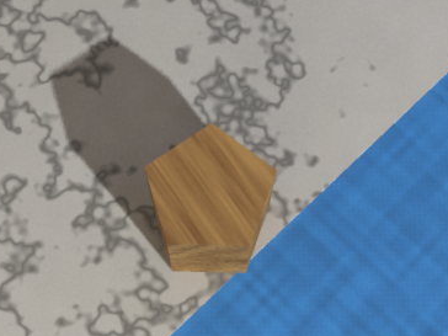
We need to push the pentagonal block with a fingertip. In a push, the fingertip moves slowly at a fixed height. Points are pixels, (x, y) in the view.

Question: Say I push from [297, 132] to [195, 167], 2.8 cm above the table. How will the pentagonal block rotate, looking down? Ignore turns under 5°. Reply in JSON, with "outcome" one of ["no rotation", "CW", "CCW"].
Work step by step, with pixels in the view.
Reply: In the view, it goes mostly left.
The center of mass is at [210, 207]. Projected to the push's height, it's at [210, 200].
The push's line passes above the center of mass.
Pushing left, above the center of mass, turns it counterclockwise.
Answer: {"outcome": "CCW"}
